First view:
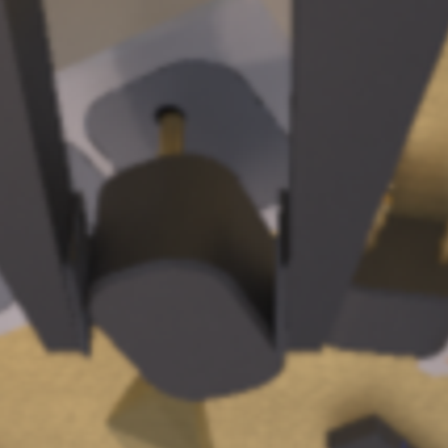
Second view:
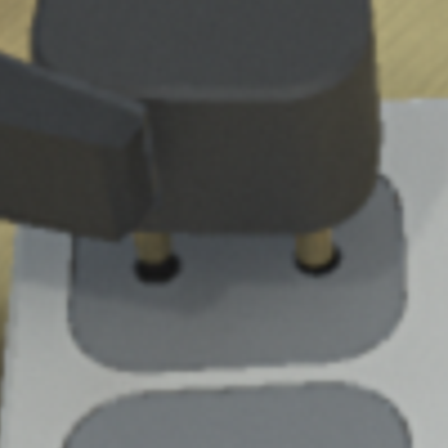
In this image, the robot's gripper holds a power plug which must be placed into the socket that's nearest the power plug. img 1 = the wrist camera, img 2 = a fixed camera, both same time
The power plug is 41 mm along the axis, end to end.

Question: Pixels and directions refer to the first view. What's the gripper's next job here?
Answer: Turn the power plug 5° counterclockwise, as seen from its back end. Then push it straight in.
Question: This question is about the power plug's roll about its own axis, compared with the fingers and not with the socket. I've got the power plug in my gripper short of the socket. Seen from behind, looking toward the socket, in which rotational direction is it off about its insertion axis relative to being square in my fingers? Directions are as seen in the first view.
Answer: Counter-clockwise
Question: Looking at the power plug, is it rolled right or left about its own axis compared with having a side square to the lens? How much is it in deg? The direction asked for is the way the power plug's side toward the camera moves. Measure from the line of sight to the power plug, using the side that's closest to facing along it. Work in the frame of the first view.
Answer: Left, 28°
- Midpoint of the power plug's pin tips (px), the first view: (197, 156)
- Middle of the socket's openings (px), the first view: (198, 149)
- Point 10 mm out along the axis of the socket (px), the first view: (195, 189)
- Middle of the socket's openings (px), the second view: (237, 262)
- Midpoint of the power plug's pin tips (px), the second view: (235, 252)
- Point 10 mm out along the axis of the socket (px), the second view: (229, 207)
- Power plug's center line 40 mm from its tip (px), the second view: (201, 15)
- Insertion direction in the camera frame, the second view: [0.02, 0.66, 0.75]
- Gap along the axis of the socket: 2 mm
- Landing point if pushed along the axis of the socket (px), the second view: (236, 262)
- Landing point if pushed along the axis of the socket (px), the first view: (197, 149)
